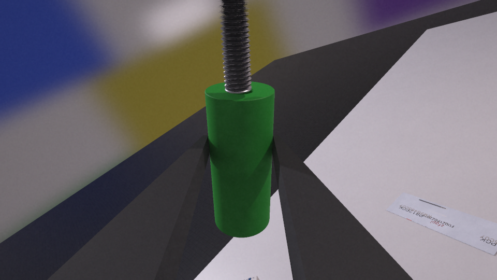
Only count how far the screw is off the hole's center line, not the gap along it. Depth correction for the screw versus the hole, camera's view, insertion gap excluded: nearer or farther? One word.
farther
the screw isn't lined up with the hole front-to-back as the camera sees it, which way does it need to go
back, away from the camera
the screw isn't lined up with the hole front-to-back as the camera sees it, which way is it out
forward, toward the camera
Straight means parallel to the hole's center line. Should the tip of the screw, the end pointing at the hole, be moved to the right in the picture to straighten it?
No
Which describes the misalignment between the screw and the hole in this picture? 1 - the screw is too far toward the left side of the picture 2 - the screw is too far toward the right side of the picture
1
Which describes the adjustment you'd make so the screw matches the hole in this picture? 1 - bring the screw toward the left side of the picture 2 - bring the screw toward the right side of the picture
2
